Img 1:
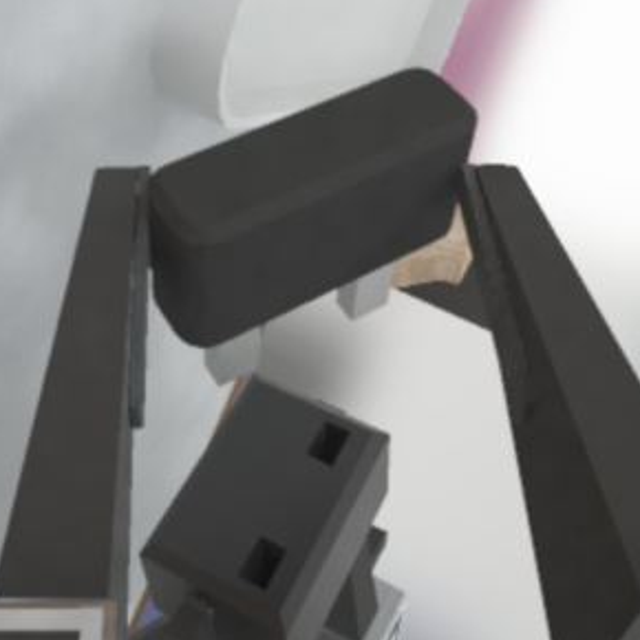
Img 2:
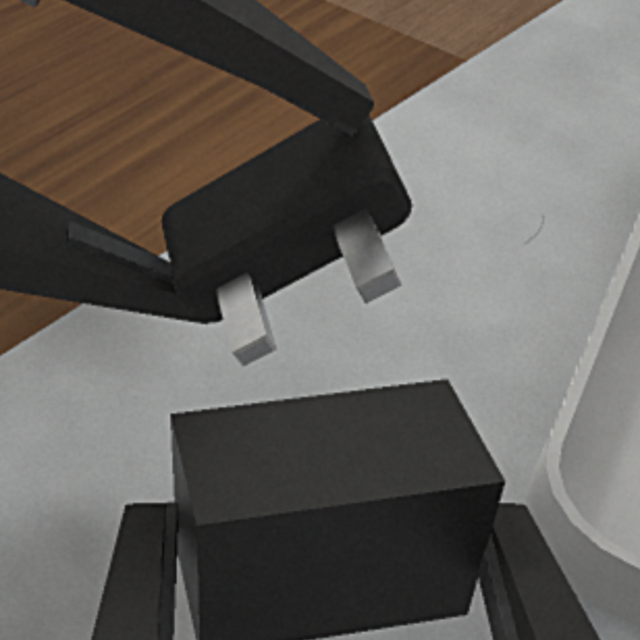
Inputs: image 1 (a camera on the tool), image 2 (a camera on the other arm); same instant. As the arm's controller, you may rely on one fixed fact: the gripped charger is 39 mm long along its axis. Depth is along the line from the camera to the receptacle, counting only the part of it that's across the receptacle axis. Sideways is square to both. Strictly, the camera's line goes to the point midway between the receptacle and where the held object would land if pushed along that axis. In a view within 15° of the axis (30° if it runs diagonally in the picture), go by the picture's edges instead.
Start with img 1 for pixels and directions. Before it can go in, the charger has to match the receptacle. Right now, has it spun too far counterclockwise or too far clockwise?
clockwise
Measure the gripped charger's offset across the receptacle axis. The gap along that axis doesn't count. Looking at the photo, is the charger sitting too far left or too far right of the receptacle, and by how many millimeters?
Too far right, 1.6 mm
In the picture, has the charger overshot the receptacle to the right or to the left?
It has overshot to the right.
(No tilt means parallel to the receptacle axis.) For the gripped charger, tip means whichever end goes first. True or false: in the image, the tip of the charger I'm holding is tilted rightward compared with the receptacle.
False
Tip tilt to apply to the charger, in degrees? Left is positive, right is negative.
-5°
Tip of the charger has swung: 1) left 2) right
1
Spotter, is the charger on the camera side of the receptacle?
No
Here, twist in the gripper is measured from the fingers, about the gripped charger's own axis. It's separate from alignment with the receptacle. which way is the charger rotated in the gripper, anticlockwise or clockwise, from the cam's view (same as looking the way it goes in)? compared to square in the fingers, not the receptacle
anticlockwise
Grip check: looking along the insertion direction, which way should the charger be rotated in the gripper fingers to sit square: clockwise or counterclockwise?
Clockwise
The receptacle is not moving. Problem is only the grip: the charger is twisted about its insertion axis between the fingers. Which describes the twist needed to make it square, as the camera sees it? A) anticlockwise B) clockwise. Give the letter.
B
